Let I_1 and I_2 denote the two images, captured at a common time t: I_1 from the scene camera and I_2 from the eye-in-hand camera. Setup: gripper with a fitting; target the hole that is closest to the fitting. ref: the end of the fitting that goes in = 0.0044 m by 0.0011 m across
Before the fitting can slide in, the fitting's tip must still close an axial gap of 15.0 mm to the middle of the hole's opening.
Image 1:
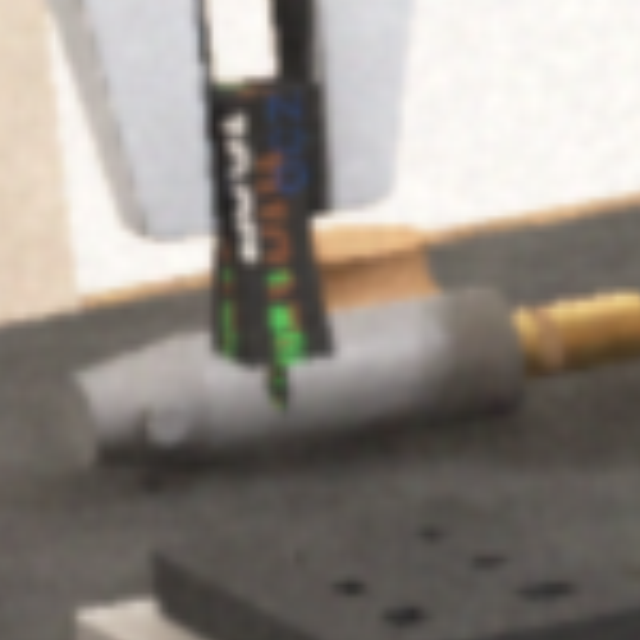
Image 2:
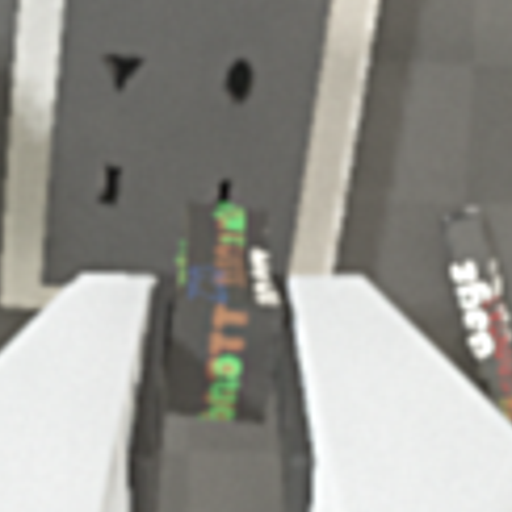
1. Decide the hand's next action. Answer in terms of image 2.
It's lined up and straight, so push it straight in.
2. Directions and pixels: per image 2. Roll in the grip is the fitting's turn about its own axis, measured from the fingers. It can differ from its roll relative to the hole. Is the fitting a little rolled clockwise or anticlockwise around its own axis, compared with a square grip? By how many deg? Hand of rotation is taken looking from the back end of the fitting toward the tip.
Hard to tell from this view: somewhere between 19° clockwise and 11° anticlockwise. I'd look again from closer, or from another side.
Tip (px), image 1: (280,409)
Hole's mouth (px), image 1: (294,558)
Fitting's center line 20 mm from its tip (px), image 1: (259,207)
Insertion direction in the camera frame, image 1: [0.04, 0.97, 0.24]
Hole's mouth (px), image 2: (223,198)
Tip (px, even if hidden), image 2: (222,237)
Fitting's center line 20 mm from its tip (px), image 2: (221,307)
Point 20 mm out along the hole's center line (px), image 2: (223,252)
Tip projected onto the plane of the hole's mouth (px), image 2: (222,198)
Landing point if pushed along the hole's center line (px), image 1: (295,558)
